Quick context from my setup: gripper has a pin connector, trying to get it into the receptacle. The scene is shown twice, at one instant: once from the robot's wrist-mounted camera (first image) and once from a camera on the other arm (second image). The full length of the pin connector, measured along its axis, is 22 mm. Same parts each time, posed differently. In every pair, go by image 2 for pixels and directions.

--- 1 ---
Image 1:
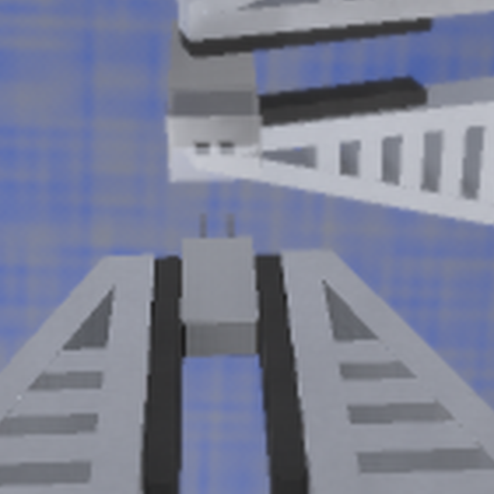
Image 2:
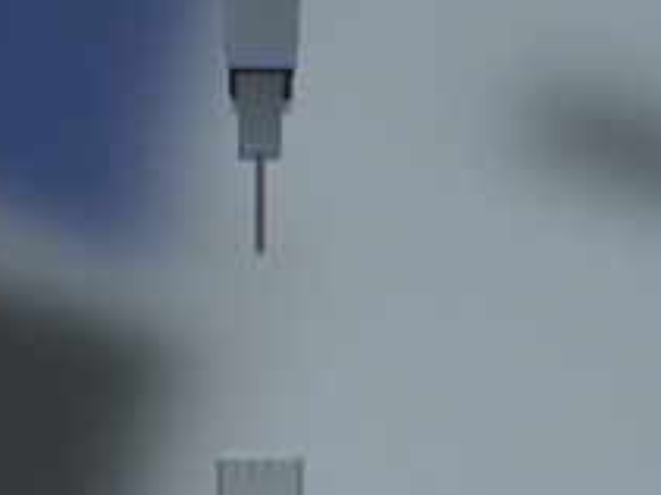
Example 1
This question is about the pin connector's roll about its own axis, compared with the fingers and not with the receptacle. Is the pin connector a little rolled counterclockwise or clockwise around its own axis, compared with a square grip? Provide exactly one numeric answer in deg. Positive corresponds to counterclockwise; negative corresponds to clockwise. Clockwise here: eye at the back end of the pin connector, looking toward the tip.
0.0

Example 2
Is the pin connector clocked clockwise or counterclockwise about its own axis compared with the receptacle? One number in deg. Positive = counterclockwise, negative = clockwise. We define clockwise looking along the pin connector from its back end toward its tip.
0.0

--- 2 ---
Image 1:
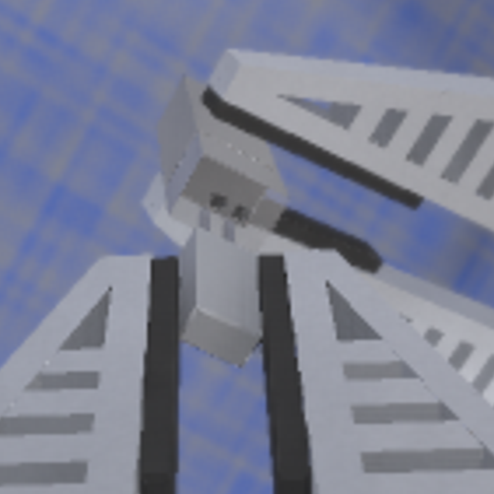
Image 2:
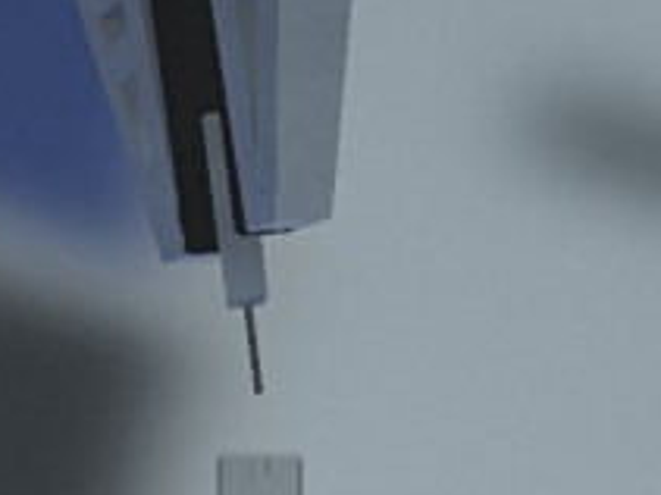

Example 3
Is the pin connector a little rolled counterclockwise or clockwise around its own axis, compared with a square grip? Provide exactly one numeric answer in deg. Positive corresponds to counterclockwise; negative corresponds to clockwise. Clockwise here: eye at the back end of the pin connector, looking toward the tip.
-30.4

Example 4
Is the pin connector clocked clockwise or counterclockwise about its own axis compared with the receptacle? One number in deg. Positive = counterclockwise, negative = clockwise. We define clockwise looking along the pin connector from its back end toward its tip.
0.7

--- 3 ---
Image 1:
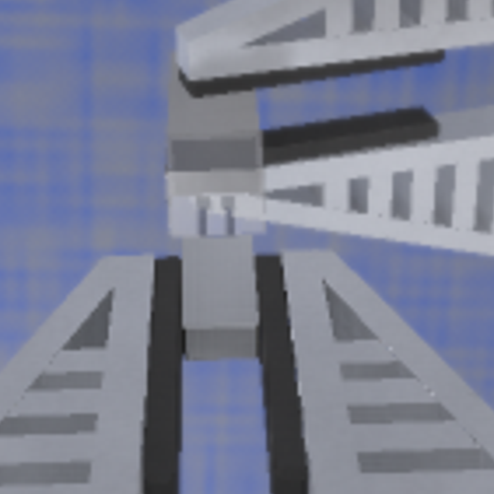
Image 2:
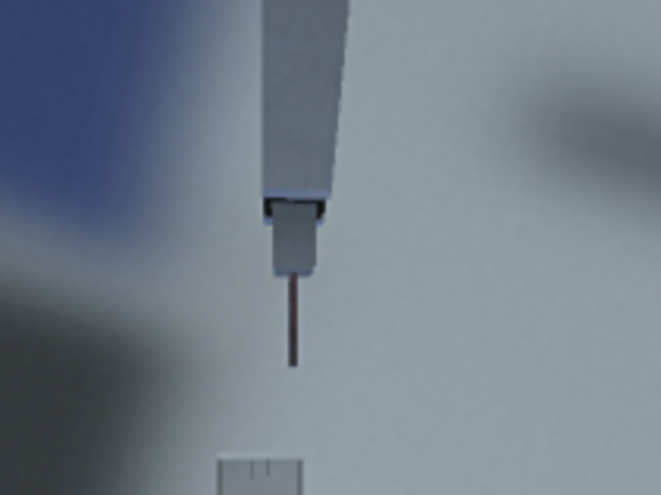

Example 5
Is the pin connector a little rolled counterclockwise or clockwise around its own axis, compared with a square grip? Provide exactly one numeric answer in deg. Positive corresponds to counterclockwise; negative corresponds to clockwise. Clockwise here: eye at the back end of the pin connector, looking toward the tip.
0.0

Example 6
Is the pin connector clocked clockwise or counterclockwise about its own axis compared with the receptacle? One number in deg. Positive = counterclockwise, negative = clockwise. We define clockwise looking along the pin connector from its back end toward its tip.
-0.7

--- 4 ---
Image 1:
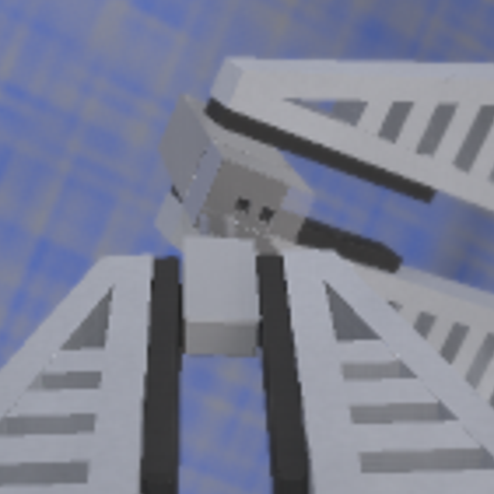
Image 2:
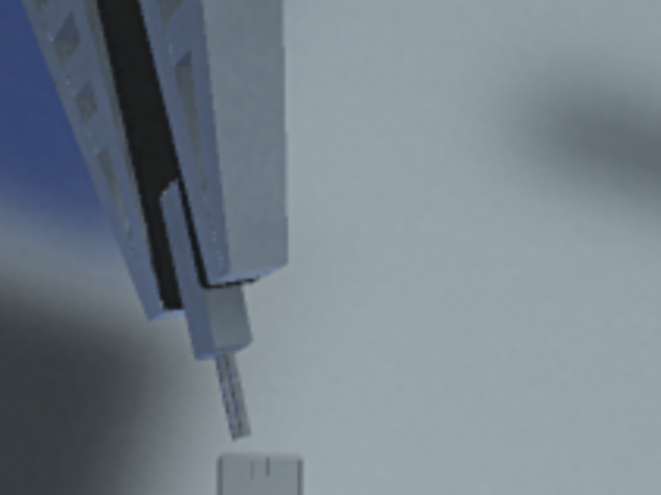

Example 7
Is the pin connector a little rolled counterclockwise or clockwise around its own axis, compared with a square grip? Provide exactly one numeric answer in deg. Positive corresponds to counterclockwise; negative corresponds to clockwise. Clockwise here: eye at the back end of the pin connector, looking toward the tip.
-5.4

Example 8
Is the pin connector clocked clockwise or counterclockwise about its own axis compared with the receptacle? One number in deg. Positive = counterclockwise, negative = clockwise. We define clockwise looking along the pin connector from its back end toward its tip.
20.7

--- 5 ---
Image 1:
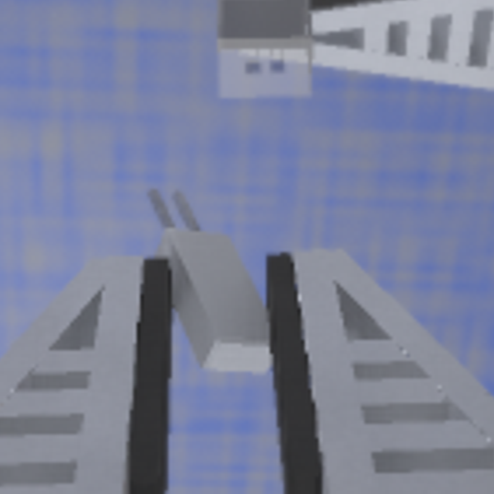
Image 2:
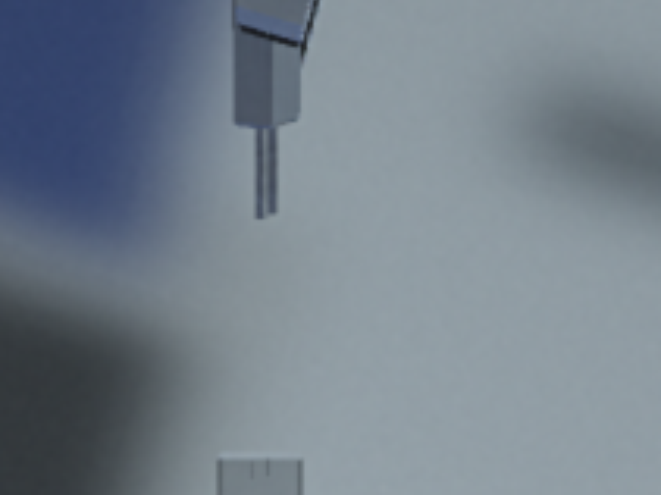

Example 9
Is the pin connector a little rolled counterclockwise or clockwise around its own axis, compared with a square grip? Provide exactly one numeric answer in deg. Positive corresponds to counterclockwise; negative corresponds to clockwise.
-24.2

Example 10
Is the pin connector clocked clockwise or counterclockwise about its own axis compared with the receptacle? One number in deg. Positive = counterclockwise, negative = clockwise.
-24.3

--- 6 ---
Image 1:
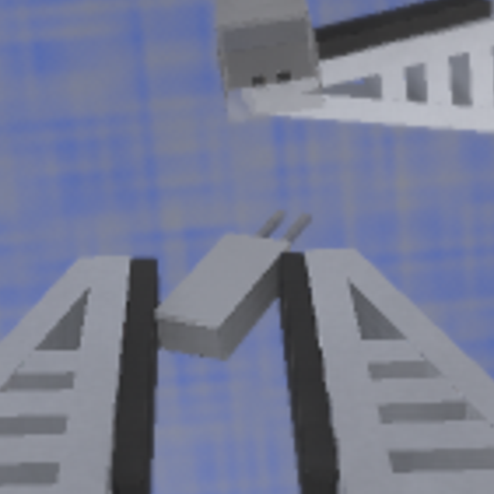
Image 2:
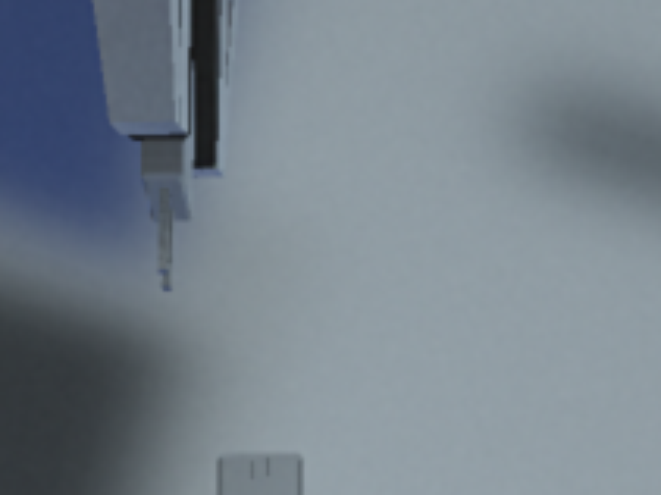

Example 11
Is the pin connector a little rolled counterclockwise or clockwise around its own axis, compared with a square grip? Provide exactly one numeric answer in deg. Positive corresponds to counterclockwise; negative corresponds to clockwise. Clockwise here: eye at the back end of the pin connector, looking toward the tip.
4.9

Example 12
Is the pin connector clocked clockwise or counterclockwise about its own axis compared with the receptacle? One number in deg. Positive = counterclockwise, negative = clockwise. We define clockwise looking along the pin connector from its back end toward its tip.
-3.5
